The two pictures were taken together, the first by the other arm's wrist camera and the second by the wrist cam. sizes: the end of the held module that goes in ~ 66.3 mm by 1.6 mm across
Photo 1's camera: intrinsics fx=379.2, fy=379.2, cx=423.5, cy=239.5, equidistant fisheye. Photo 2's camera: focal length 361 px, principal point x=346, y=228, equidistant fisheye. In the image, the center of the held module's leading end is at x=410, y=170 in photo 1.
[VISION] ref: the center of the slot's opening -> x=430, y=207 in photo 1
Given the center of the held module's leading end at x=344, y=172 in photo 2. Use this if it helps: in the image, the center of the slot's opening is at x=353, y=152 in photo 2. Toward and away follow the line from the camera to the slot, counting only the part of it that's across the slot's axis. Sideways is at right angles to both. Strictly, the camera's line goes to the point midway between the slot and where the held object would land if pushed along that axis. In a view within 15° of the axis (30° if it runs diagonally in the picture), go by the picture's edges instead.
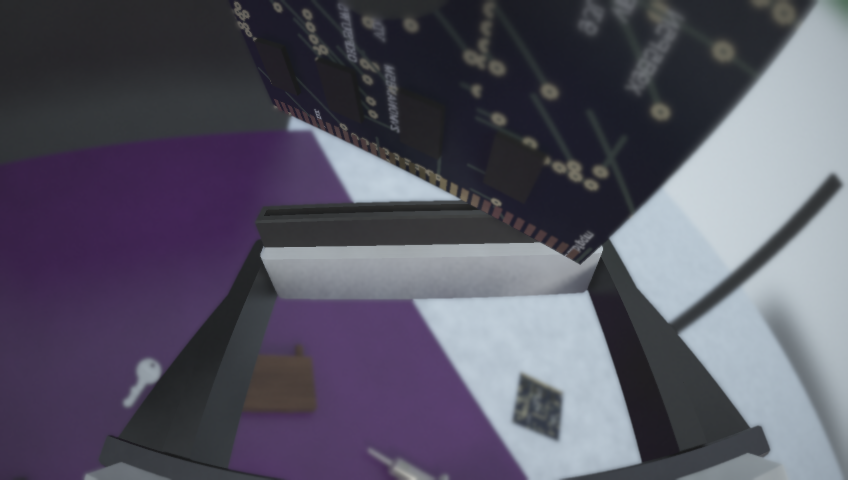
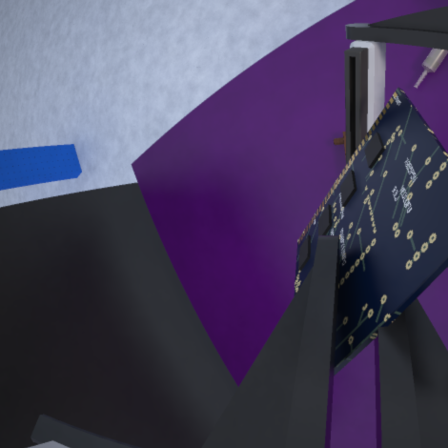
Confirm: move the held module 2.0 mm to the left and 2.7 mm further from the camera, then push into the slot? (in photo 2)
No. That move goes the wrong way. Swing the held module's back end 20° to the left and 16° further from the camera, pivoting on its leading end. Twist it 31° anticlockwise, as seen from its back end. Move the held module 2.0 mm to the left and 2.7 mm nearer to the camera. Then push it straight in.
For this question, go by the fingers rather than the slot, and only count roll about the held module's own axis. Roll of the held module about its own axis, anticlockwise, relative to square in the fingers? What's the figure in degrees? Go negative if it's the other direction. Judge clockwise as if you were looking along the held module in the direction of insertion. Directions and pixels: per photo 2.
-31
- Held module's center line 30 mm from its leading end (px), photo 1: x=404, y=28
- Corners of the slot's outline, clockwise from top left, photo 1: x=270, y=209, x=591, y=203, x=594, y=209, x=267, y=215
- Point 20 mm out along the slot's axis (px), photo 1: x=428, y=108
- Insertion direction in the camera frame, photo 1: [0.03, 0.74, 0.67]
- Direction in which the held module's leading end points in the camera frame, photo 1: [0.00, 0.38, 0.92]
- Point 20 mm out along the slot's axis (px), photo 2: x=329, y=180
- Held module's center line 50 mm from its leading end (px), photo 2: x=356, y=282
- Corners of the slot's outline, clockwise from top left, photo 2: x=349, y=58, x=355, y=59, x=355, y=226, x=350, y=225
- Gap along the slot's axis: 8.4 mm
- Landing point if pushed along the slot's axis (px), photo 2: x=353, y=160
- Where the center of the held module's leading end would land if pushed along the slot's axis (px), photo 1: x=412, y=208
